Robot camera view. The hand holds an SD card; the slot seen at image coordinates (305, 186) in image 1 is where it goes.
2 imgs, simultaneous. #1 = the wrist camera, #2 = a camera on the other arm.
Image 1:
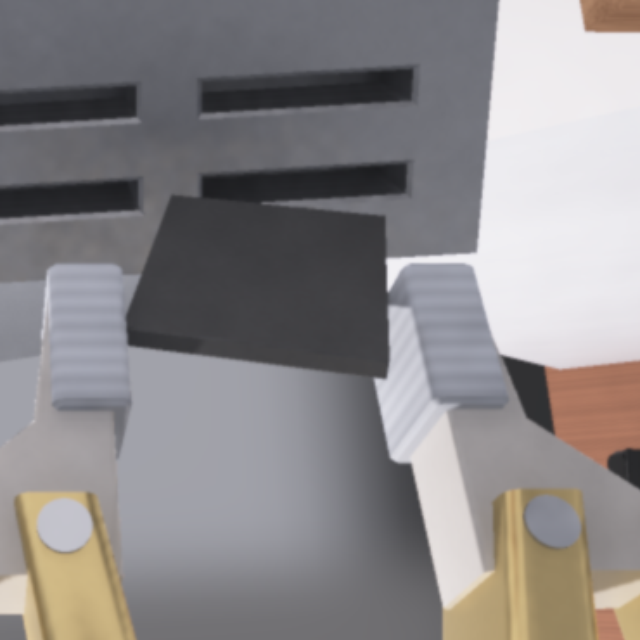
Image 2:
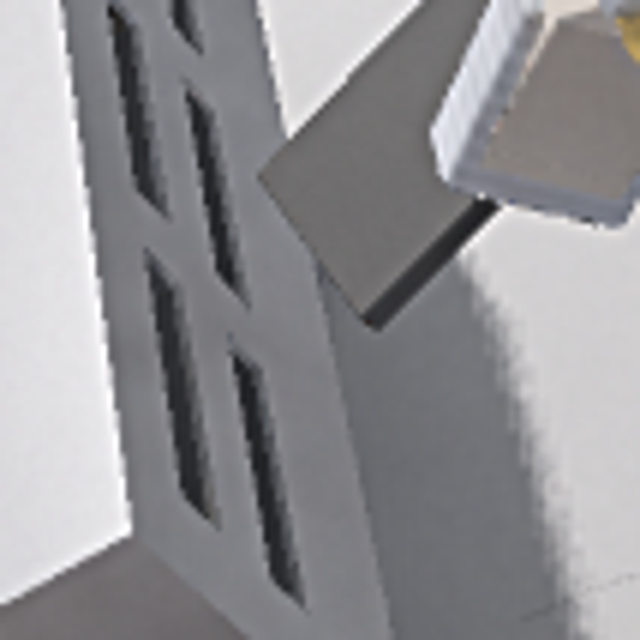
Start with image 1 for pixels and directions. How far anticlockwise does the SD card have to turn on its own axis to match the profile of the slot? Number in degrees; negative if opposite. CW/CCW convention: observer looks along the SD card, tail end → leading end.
+4
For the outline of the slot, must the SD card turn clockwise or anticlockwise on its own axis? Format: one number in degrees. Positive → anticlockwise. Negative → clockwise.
+4
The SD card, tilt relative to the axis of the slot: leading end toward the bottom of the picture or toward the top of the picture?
Up
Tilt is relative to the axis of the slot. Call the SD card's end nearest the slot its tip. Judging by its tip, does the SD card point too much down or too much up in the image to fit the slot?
up
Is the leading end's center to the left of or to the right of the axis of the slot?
Left
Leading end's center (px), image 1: (275,212)
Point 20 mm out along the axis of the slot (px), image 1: (352,237)
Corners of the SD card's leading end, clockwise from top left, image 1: (171,194), (385,215), (382,232), (170,210)
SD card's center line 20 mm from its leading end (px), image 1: (261,292)
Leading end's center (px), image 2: (313,251)
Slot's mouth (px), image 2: (181,384)
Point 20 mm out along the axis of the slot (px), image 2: (403,256)
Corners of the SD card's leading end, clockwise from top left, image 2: (254,175), (271,190), (376,334), (358,318)
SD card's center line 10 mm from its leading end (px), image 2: (405,155)
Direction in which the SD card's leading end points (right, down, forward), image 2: [-0.70, 0.68, 0.21]
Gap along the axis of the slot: 12.6 mm
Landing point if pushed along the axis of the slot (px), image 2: (178,330)
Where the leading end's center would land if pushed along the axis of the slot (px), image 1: (251,182)
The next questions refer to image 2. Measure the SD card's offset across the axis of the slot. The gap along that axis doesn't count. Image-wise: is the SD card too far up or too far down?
Too far up
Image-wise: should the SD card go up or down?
Down
